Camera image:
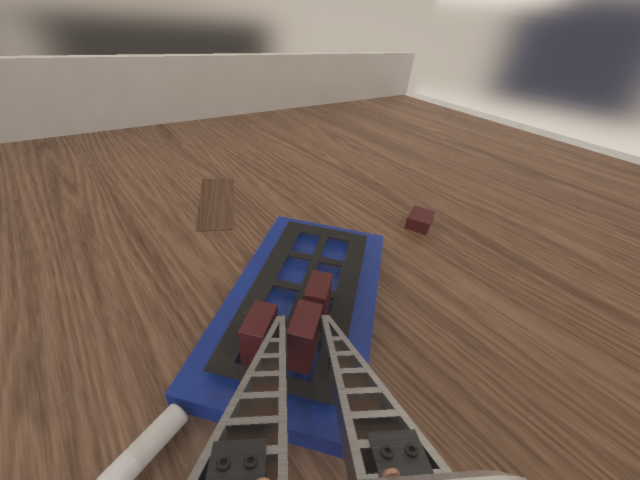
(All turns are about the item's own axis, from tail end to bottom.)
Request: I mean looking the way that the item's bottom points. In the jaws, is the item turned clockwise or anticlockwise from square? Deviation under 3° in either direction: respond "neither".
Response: clockwise
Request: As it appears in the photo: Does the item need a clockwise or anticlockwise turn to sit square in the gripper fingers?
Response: anticlockwise
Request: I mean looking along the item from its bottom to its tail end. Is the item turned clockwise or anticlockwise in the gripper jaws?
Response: anticlockwise
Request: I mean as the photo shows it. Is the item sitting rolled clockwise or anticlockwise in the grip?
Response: clockwise
